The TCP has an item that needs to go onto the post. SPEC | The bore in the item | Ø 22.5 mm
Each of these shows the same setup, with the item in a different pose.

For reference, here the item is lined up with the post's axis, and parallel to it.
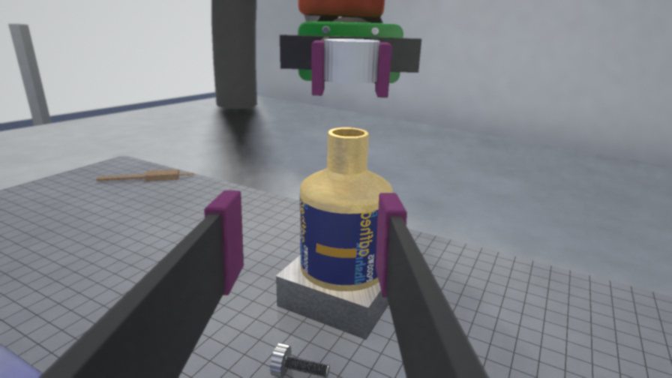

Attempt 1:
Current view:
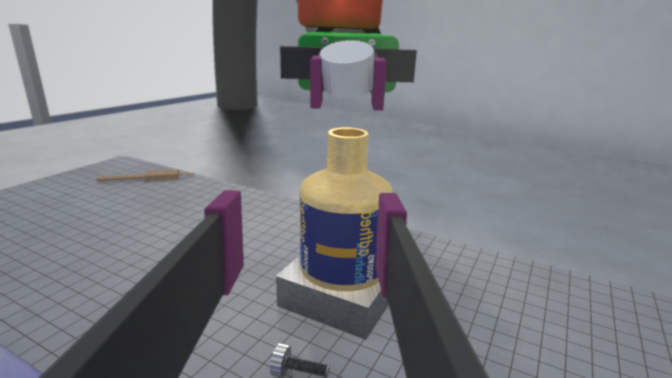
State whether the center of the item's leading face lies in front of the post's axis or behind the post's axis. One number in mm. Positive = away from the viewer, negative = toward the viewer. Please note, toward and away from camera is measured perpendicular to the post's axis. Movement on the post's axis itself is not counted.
10

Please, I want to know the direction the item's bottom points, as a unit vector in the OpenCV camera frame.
[0.08, 0.74, 0.67]
